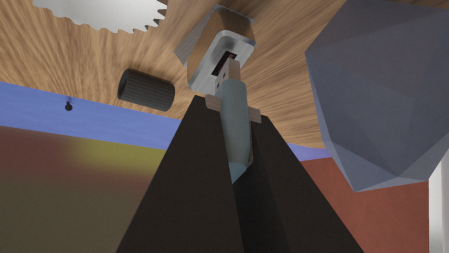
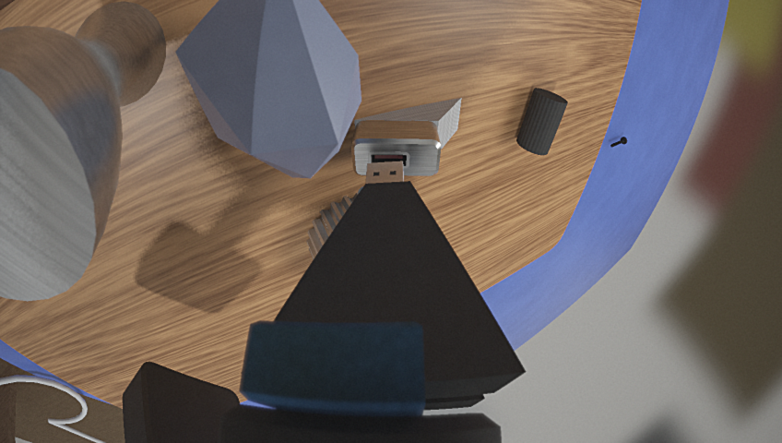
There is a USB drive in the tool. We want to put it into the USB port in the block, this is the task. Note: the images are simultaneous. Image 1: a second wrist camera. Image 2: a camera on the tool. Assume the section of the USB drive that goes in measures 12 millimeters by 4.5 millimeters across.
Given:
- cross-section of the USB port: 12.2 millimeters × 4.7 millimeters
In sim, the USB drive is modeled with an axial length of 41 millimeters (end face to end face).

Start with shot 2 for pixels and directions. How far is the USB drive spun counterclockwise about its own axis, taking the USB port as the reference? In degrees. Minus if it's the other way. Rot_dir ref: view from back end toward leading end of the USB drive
4

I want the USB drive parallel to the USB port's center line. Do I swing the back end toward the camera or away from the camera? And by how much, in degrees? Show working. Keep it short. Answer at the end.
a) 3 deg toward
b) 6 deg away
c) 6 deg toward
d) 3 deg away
If it were straight, the USB drive would be seen about 36° from end-on
It's seen about 42° from end-on
Its back end leans 42 - 36 = 6° away from the camera, so its leading end points toward the camera
Answer: c

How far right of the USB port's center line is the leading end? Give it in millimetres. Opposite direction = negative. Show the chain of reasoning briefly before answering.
Leading end at [385, 166], USB port at [388, 160]
Gap along the axis ≈ 4.3 mm
Pushed straight in, it lands at [385, 159]
Its miss has a component of 2.9 px left
Scale that way ≈ 2.89 px/mm
Offset = 2.9 / 2.89 = 1.0 mm
Answer: -1.0
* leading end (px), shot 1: [227, 71]
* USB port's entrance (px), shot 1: [223, 64]
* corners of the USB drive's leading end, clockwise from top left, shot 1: [228, 56], [240, 61], [226, 84], [214, 80]
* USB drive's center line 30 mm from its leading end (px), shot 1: [227, 140]
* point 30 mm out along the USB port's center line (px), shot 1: [234, 131]
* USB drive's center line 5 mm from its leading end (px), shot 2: [385, 177]
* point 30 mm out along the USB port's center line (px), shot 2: [385, 222]
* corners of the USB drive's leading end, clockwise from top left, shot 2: [366, 162], [402, 160], [403, 170], [368, 172]
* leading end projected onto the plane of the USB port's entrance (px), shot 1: [225, 63]

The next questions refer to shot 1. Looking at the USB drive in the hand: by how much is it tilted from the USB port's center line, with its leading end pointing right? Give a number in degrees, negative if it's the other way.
6

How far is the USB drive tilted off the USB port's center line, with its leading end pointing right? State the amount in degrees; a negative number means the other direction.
6
